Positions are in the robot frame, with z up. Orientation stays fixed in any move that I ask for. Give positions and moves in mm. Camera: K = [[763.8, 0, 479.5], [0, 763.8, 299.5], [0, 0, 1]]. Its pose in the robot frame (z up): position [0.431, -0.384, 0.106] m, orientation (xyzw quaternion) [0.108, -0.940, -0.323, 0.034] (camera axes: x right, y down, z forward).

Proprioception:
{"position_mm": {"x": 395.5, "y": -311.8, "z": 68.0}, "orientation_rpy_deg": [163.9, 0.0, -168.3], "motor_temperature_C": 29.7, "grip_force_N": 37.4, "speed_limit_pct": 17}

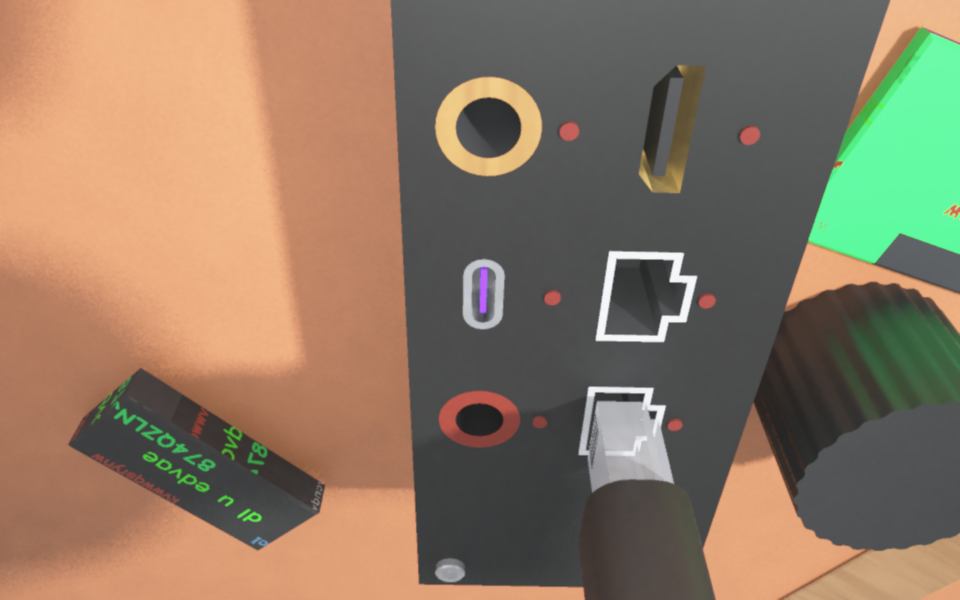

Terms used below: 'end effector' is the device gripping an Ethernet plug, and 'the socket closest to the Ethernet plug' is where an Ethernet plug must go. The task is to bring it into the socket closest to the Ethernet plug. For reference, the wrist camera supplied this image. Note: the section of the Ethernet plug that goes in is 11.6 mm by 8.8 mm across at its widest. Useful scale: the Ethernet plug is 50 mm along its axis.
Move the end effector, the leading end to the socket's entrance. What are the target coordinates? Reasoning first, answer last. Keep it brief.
Now at {"x": 395.5, "y": -311.8, "z": 68.0}
Move by {"x": 0.0, "y": 0.0, "z": -1.4}
x: 395.5 + 0.0 = 395.5
y: -311.8 + 0.0 = -311.8
z: 68.0 - 1.4 = 66.6
Answer: {"x": 395.5, "y": -311.8, "z": 66.6}
